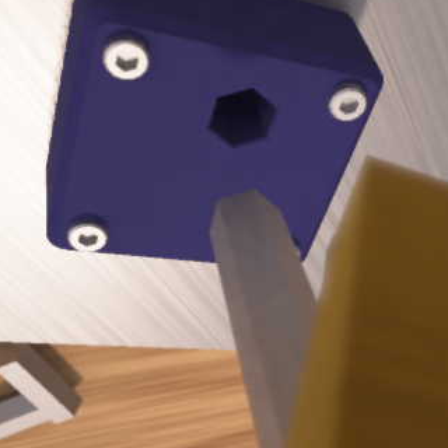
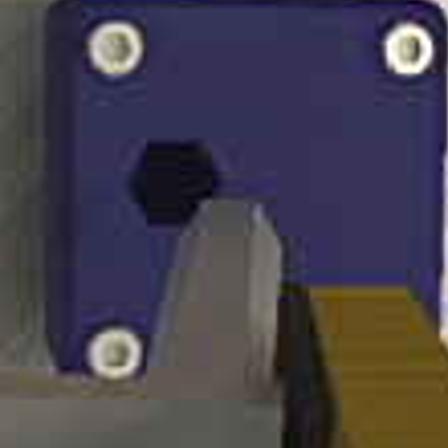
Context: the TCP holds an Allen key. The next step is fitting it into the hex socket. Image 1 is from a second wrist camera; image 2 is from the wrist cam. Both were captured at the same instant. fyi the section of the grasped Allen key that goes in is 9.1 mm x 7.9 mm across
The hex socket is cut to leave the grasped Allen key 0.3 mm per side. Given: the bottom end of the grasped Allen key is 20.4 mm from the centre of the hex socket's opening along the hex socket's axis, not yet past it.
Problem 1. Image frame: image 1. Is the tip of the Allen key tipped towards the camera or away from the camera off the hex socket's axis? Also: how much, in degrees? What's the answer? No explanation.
13 degrees away

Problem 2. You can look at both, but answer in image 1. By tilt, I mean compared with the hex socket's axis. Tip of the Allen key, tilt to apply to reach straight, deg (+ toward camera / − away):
13°
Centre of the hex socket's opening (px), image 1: (243, 118)
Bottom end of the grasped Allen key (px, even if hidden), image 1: (244, 219)
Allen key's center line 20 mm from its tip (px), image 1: (272, 308)
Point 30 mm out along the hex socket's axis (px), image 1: (287, 264)
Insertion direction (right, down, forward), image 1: [-0.28, -0.69, 0.67]
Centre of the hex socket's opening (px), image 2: (174, 182)
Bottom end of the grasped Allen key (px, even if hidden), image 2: (229, 240)
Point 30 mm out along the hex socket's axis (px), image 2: (231, 223)
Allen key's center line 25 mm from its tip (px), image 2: (219, 317)
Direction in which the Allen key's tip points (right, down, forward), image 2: [0.12, -0.26, 0.96]
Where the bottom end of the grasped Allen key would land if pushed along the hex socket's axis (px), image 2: (190, 211)
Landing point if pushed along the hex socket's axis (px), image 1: (219, 125)

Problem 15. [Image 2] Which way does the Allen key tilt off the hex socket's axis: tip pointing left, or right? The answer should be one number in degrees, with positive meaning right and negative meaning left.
+13

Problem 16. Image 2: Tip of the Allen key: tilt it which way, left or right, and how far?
13° to the left
